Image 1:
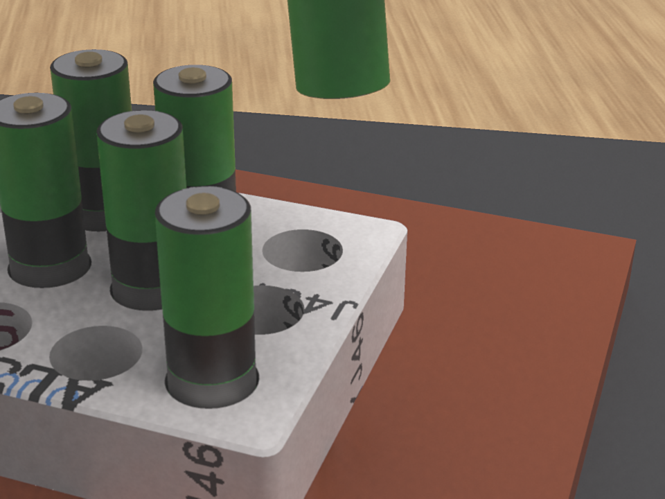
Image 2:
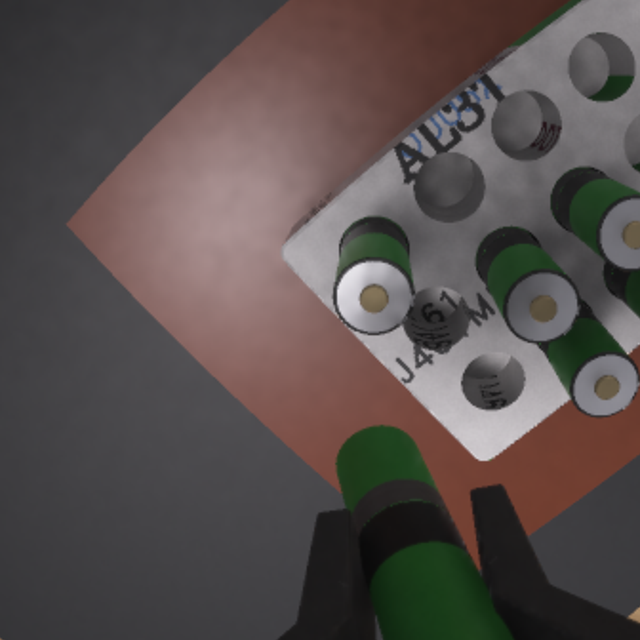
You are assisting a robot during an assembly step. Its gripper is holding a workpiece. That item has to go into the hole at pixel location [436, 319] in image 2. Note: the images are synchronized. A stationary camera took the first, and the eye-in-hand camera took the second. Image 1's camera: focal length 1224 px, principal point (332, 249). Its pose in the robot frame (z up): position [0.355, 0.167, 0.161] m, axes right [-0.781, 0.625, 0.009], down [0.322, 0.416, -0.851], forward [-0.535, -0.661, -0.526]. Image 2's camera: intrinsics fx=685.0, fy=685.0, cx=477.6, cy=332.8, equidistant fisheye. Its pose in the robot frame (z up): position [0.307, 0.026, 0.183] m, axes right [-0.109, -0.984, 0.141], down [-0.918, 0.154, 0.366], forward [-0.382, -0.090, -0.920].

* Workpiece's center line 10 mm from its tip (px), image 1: (337, 21)
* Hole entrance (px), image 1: (260, 309)
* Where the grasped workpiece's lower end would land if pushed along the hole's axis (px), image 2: (375, 352)

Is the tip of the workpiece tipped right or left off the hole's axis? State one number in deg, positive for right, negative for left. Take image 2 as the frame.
-10

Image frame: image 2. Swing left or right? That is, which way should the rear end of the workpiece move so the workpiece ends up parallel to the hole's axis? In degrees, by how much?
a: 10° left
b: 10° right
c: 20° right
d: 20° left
a

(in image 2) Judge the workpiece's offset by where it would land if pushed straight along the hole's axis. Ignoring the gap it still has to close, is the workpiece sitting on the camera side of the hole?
No

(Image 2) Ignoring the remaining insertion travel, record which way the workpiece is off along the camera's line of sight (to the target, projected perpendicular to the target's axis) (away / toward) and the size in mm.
Away, 6.4 mm
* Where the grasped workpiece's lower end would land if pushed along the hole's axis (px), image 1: (339, 336)
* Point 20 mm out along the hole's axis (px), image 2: (445, 354)
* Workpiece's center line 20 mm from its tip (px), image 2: (403, 532)
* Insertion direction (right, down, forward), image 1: [-0.01, 0.85, 0.53]
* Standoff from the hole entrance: 46.3 mm
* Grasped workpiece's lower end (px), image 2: (377, 461)
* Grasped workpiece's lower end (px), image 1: (343, 86)
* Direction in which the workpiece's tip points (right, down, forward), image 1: [0.09, 0.91, 0.40]

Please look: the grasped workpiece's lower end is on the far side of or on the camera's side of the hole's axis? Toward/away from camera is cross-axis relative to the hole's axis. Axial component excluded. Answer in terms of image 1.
Camera's side

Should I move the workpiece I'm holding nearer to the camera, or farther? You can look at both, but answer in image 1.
I should move it farther.
